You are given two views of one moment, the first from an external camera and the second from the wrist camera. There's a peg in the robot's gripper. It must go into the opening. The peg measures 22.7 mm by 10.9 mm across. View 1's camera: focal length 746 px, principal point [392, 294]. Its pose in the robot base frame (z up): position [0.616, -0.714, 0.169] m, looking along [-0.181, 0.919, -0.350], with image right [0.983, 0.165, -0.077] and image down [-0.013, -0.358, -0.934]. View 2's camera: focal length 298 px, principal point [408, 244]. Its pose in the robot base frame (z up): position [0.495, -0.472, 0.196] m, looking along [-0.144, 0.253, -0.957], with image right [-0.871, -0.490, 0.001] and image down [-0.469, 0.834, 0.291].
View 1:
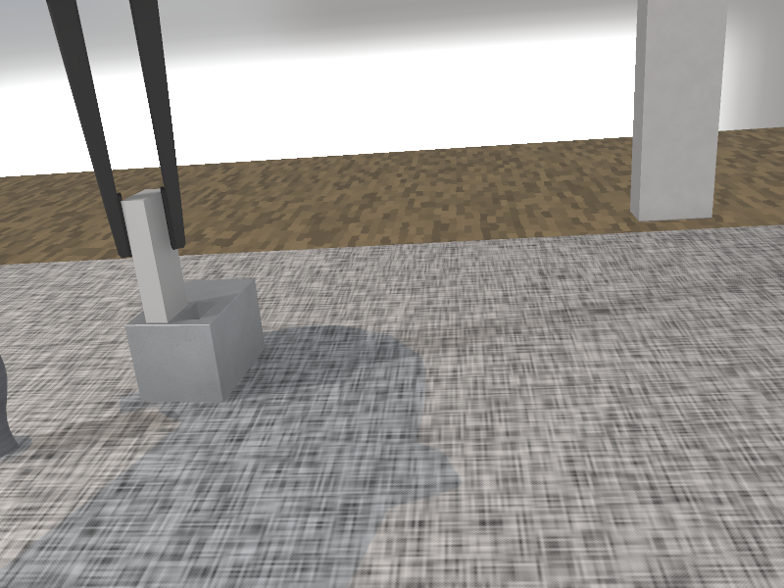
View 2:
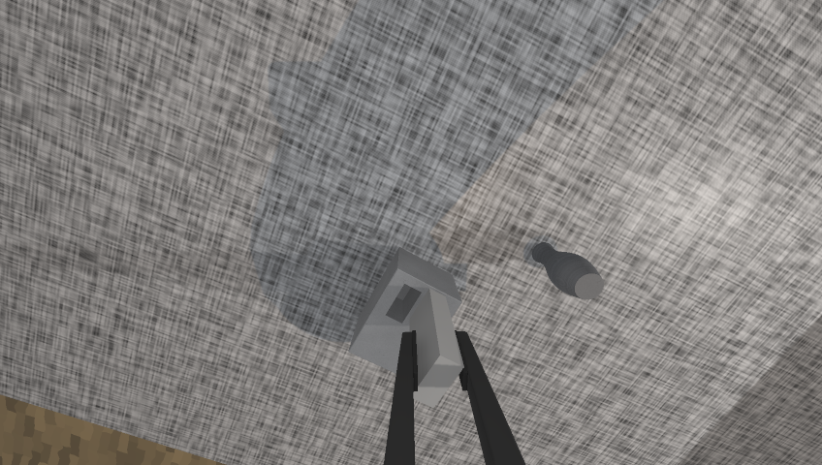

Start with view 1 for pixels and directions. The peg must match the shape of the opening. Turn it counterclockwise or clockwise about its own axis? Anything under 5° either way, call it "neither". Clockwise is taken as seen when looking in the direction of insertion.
neither
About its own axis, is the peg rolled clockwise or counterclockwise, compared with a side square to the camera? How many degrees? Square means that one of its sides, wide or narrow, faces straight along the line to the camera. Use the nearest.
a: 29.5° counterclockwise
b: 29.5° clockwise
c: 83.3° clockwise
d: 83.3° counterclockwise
b
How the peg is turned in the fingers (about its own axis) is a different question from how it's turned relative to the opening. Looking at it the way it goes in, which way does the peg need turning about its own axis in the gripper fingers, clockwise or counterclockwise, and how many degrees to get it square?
30.5° counterclockwise
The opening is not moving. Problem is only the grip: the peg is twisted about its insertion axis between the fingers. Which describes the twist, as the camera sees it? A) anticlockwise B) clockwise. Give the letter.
B
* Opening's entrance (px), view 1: [197, 310]
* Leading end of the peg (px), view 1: [167, 313]
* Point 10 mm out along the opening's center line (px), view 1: [194, 291]
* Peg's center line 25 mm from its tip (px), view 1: [158, 264]
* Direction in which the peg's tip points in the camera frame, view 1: [0.08, 0.93, 0.35]
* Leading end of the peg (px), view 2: [427, 307]
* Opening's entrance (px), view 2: [403, 303]
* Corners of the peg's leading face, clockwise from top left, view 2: [429, 288], [445, 296], [425, 326], [409, 318]
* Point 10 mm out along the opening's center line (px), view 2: [403, 312]
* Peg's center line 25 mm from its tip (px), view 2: [430, 332]
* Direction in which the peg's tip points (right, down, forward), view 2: [0.00, -0.29, 0.96]
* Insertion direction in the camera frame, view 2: [0.00, -0.29, 0.96]
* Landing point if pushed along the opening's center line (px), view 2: [427, 307]
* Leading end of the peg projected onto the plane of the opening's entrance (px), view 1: [167, 314]
